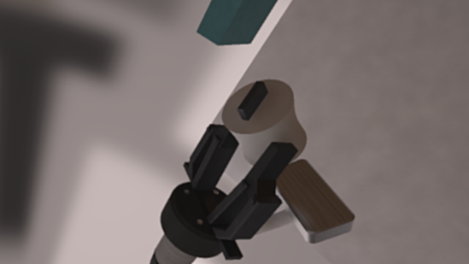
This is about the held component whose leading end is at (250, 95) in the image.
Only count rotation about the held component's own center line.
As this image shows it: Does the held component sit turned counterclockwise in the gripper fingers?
Yes

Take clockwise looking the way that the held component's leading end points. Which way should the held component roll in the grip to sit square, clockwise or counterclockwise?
Counterclockwise
